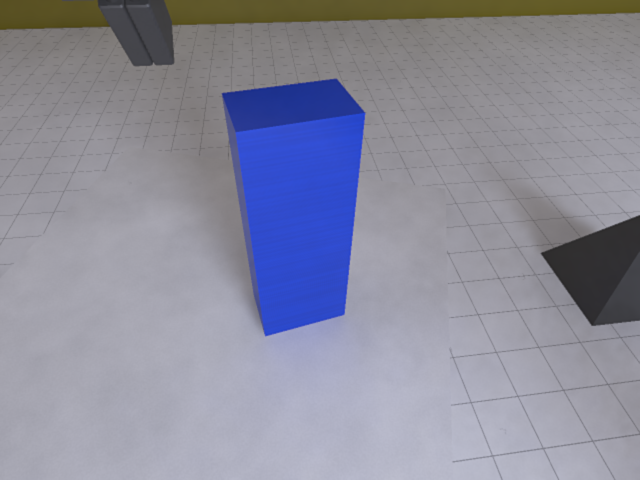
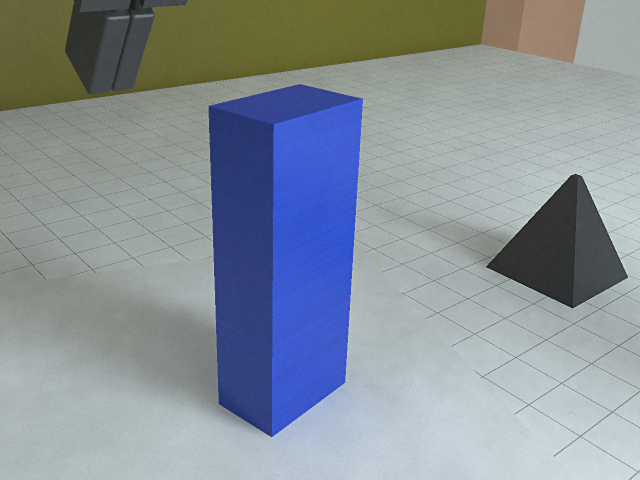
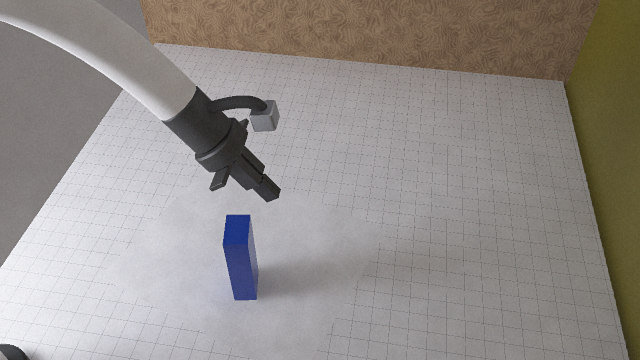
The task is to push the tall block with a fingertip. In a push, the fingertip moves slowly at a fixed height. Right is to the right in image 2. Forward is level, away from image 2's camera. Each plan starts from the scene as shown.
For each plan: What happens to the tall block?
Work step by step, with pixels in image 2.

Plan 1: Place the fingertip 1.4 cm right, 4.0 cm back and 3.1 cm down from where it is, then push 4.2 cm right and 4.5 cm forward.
Center of mass: (285, 262)
Path: (117, 205) to (267, 159)
The push is 10.5 cm up, and the edge of the base is 2.4 cm past the center of mass.
Tipping takes table friction over about 0.2, and most tables have more.
Answer: It starts to tip over.

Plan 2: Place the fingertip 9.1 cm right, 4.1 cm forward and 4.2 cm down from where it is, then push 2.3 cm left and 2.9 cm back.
Center of mass: (285, 262)
Path: (358, 158) to (300, 181)
The push is 9.4 cm up, and the edge of the base is 2.3 cm past the center of mass.
Tipping takes table friction over about 0.2, and most tables have more.
Answer: It starts to tip over.

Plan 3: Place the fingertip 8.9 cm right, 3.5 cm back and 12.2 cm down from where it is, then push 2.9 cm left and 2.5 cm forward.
Center of mass: (285, 262)
Path: (351, 436) to (274, 390)
Looking along the push, its line passes 1.4 cm left of the center of mass.
Pushing on the left turns it clockwise.
Answer: It slides, and turns clockwise by about 25° (seen from above).
